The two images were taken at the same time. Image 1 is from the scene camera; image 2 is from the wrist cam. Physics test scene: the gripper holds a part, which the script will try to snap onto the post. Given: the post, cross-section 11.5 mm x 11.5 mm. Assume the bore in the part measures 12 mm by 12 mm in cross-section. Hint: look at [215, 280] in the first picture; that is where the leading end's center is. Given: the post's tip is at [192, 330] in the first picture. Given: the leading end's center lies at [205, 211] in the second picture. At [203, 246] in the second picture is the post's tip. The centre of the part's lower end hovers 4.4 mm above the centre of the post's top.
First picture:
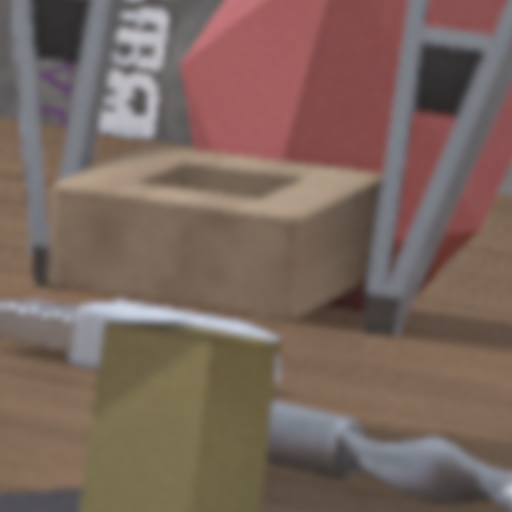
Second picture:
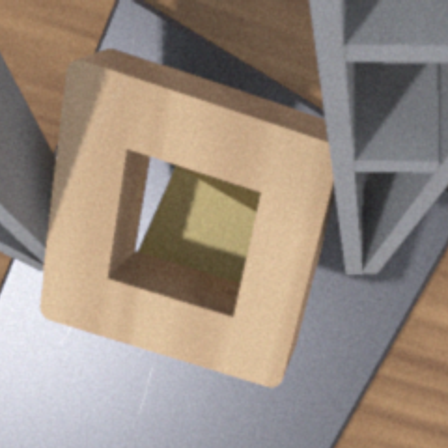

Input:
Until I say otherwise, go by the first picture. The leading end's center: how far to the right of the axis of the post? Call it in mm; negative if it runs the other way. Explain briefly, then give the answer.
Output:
Leading end at [215, 280], post at [192, 330]
Gap along the axis ≈ 4.4 mm
Pushed straight on, it lands at [209, 328]
Its miss has a component of 16.2 px to the right
Scale that way ≈ 11.12 px/mm
Offset = 16.2 / 11.12 = 1.5 mm
Final answer: 1.5
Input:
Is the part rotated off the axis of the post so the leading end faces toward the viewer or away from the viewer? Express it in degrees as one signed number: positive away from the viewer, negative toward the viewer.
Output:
8
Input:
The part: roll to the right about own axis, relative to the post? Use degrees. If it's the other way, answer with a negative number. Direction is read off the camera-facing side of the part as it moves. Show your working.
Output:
Across its leading end, its midline runs from [95, 263] to [338, 297]
Matched to the post, that would run from [109, 259] to [326, 302]
So it's rolled about 12° to the right
Final answer: 12
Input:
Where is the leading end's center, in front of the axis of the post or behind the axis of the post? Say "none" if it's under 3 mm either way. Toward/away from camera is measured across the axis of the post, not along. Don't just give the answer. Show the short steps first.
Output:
The first picture: leading end at [215, 280], post at [192, 330]
The second picture: leading end at [205, 211], post at [203, 246]
Let g be the gap along the axis, d the offset away from the first picture's camera, and s the offset to the right in the first picture
s ≈ 1.5 mm
In the first picture it looks 4.8 mm out along the axis: 1.0 g + 0.1 d = 4.8
In the second picture it looks -2.5 mm across the axis (down is positive): -0.84 d + 0.55 s = -2.5
Solving: g = 4.4 mm, d = 4.0 mm
Final answer: Behind
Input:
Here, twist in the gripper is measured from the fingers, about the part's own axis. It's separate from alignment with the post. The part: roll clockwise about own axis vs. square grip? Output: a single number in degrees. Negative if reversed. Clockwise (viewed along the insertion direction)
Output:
16
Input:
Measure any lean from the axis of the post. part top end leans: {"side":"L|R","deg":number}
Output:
{"side":"L","deg":4}
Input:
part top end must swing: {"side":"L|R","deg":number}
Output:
{"side":"R","deg":4}
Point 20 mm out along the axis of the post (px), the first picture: [221, 109]
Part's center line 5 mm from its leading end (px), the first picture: [218, 226]
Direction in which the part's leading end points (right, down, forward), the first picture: [-0.05, 0.99, 0.12]
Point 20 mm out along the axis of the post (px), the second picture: [162, 279]
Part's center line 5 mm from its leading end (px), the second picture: [193, 224]
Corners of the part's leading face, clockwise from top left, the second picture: [102, 44], [352, 128], [293, 355], [71, 287]
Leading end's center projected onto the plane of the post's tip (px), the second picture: [212, 206]
